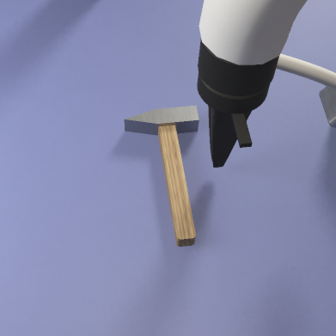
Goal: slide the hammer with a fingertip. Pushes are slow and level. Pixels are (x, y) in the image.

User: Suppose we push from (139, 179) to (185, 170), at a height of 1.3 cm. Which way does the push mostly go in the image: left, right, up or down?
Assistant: right

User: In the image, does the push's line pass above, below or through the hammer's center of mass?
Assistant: Below it

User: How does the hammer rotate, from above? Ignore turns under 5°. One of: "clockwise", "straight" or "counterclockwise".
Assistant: counterclockwise
